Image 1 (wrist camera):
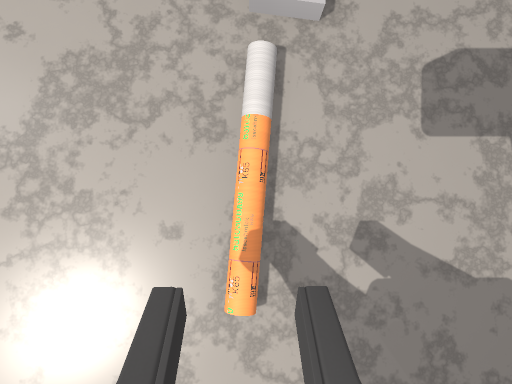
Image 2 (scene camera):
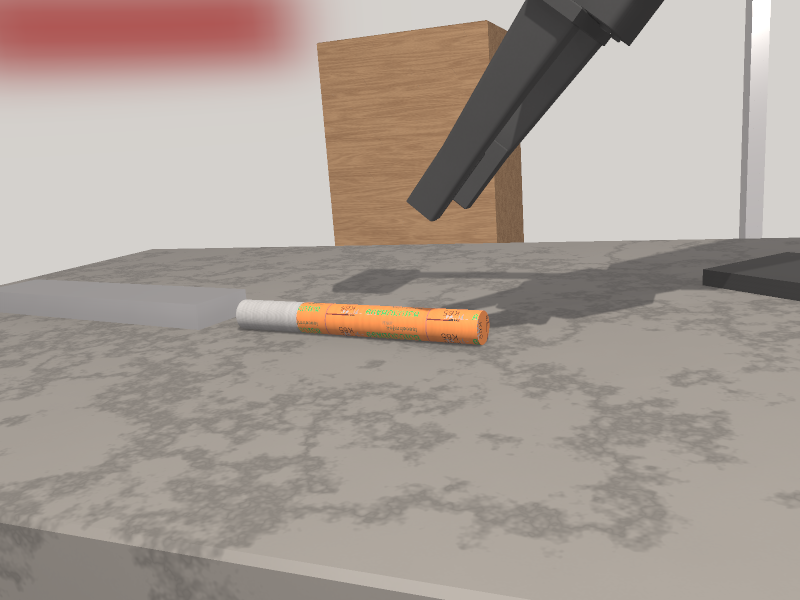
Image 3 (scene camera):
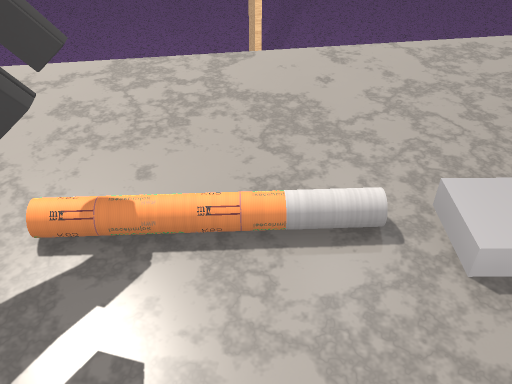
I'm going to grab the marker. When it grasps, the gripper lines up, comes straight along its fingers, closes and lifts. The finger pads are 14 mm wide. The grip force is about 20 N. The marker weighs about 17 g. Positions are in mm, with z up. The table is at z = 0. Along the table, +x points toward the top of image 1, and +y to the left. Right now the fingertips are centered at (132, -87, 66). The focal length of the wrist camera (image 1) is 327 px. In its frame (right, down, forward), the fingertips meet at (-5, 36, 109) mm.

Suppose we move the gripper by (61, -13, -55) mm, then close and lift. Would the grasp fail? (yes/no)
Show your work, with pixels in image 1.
Open fingertips: (232, 156) and (303, 157)
Their height above the table: 10 mm
Way in: clear.
The fingers overlap it by 13 mm from their tips.
Width at the pads: 15 mm
Once gripped, the pads press on it about 5° from head-on.
Weight: about 17 g
Center of mass: (251, 173)
The pads can hold that.
Answer: no
